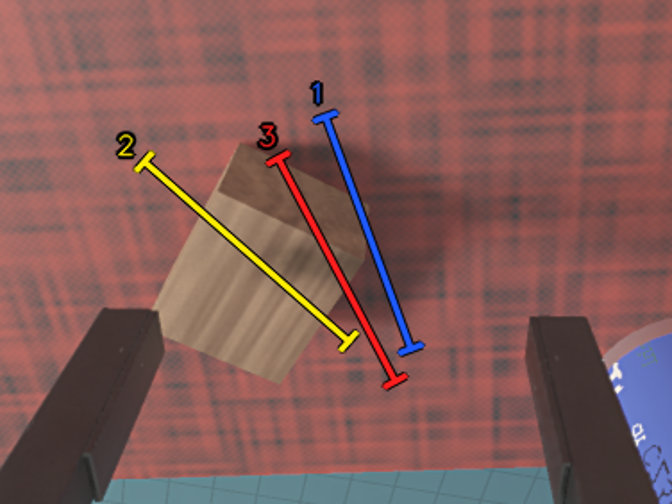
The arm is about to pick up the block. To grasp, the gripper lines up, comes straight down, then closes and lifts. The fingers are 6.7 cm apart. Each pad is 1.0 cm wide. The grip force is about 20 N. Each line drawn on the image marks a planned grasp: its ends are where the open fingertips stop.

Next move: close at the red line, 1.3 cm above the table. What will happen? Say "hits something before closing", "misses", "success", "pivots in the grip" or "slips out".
slips out
